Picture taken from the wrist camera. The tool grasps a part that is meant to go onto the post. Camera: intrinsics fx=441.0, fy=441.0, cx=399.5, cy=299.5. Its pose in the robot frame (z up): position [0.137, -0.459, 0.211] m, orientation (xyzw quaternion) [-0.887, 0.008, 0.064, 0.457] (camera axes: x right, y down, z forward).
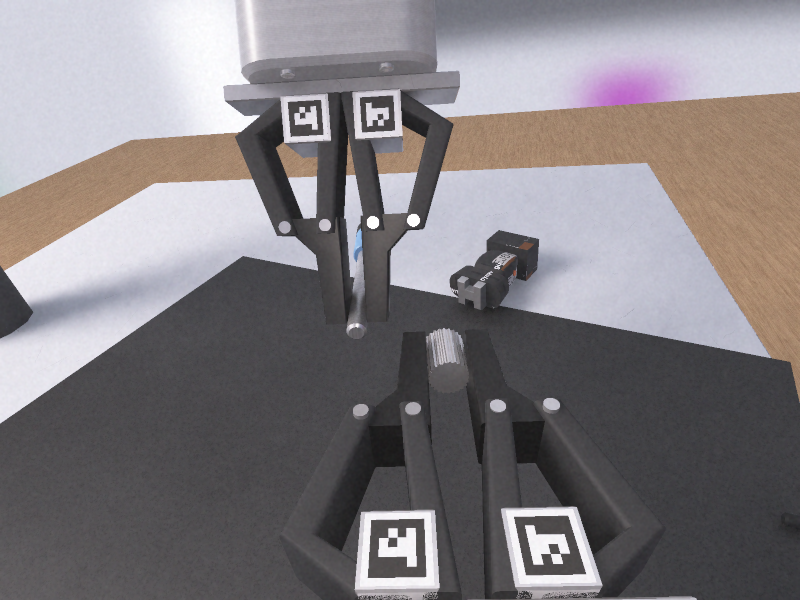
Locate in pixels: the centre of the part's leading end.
(443, 343)
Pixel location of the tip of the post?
(356, 333)
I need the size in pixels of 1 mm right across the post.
2.6
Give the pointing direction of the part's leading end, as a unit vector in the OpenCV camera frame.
[-0.02, -0.54, 0.84]
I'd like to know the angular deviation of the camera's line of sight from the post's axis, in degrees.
39°
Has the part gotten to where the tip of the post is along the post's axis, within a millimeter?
No
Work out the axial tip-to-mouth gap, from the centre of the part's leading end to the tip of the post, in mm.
4 mm
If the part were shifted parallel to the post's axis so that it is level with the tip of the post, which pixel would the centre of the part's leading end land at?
(442, 336)
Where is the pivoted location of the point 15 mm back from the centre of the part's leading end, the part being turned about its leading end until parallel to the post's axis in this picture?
(447, 371)
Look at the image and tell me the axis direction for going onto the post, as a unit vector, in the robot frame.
[-0.05, 1.00, -0.02]
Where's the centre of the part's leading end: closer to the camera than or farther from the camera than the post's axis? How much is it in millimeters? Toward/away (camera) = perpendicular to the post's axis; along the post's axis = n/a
Farther, 2 mm
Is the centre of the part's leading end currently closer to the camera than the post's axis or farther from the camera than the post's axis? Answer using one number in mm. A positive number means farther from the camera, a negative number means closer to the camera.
2
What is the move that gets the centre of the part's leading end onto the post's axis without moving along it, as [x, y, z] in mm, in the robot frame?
[-32.6, -1.6, 5.9]
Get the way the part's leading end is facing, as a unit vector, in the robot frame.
[-0.07, 1.00, -0.05]
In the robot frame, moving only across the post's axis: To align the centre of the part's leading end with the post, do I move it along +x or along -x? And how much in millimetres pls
-x, 33 mm
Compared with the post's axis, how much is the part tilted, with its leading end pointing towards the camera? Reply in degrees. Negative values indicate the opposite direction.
-2
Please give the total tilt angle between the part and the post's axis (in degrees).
2°
